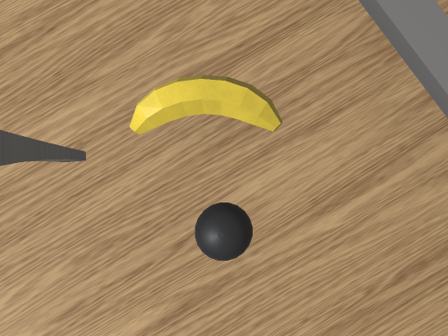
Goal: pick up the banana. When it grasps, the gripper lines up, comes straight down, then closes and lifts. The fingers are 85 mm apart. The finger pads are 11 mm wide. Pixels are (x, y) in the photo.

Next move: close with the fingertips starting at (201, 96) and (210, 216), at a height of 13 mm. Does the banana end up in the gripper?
No.
